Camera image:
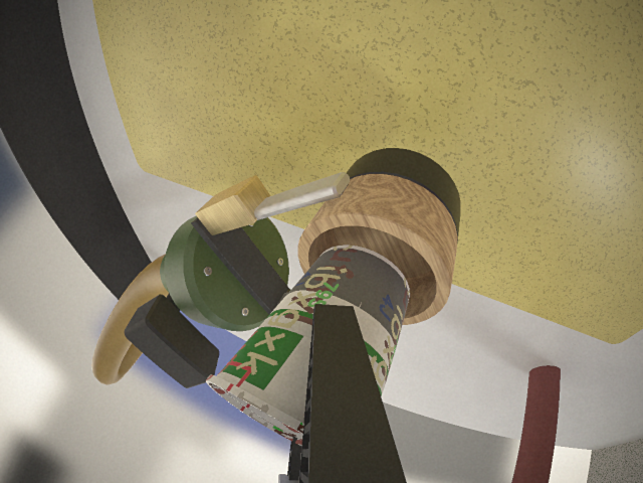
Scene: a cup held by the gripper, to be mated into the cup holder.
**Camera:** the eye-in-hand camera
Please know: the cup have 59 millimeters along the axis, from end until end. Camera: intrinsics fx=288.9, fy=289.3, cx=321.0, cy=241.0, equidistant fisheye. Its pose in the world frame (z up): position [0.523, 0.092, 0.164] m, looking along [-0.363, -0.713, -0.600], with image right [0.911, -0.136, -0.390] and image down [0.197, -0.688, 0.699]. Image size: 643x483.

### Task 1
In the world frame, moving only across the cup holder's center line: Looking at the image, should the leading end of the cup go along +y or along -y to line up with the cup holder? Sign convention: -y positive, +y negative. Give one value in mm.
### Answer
-2.3
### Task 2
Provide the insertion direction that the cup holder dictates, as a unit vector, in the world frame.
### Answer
[0.02, -0.06, -1.00]
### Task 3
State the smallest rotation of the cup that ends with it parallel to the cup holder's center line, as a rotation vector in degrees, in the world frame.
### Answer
[2, 2, 0]
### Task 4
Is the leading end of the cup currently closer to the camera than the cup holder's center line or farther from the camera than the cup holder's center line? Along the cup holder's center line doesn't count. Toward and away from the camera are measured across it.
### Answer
farther
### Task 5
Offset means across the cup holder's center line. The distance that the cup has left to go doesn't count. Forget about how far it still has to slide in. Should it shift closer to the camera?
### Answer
Yes
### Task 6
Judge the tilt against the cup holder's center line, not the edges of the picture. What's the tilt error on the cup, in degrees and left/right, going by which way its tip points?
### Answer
2° right
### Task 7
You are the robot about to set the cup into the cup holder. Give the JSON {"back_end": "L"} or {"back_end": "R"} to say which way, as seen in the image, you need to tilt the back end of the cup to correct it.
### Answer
{"back_end": "R"}
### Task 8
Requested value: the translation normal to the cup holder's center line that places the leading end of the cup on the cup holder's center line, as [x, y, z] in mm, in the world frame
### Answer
[2.7, 2.3, -0.1]
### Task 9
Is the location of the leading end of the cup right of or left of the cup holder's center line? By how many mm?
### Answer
2.1 mm left
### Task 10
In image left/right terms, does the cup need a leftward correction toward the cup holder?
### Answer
No
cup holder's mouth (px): (369,279)
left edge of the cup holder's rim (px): (308,253)
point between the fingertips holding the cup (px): (320,342)
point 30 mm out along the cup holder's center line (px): (337,349)
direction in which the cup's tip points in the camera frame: [0.45, -0.62, 0.64]
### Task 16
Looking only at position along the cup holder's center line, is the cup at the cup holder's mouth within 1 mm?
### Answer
yes
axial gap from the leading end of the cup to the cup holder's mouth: 1.0 mm
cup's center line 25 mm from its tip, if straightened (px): (335,340)
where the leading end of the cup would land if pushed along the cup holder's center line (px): (362,281)
